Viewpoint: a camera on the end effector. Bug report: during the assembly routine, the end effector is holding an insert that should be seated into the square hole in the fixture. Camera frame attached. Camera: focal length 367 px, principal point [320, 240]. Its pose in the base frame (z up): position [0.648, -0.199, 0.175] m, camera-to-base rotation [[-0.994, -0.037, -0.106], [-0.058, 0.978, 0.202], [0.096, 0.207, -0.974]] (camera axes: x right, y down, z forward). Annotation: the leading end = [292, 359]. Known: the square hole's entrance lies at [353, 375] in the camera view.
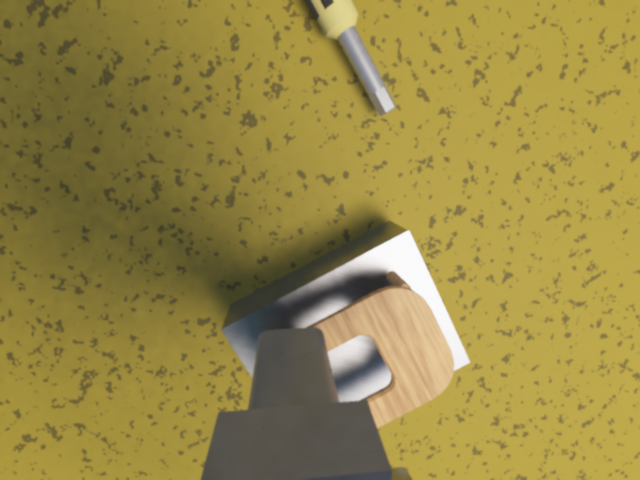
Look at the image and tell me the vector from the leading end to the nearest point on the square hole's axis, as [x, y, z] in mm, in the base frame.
[-23.9, 6.9, 0.0]
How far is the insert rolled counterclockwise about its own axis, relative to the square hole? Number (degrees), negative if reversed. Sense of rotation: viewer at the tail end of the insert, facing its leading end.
-26
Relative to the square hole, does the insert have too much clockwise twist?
Yes.
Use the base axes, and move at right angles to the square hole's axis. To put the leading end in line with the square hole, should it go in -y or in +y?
+y
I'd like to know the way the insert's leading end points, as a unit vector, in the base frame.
[0.00, 0.00, -1.00]
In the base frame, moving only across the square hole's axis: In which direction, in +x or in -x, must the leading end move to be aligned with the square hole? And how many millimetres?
23.9 mm -x
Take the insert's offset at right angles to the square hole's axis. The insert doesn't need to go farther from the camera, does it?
Yes, it does.
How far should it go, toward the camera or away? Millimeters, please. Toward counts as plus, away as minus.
-12.2 mm
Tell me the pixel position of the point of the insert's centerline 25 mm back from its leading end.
[293, 401]
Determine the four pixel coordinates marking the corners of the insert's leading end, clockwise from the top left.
[257, 330], [324, 326], [325, 385], [260, 390]
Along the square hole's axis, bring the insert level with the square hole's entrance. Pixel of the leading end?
[292, 358]
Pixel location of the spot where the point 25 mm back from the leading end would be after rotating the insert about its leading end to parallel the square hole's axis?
[293, 401]
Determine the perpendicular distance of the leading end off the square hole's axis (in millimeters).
24.9
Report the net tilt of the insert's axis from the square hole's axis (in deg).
0
